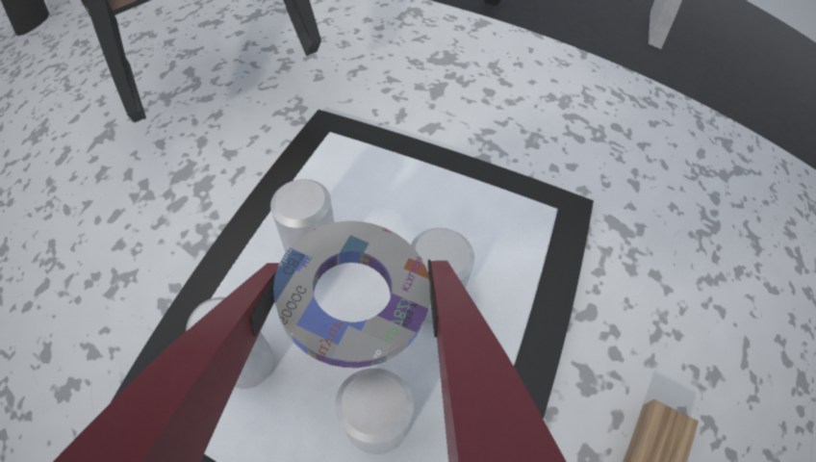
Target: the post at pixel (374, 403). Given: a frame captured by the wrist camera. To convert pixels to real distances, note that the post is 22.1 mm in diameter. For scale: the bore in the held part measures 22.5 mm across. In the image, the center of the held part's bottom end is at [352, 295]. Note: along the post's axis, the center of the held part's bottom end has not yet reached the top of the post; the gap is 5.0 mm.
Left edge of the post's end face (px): [341, 407]
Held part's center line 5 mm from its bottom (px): [352, 287]
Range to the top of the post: 12.6 cm
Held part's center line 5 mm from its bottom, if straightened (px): [350, 288]
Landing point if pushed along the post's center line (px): [353, 302]
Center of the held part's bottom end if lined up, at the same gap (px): [373, 399]
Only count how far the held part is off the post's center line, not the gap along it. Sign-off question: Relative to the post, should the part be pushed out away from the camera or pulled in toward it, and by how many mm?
In toward the camera, 31.6 mm
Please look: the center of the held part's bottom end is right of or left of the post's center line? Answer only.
Left
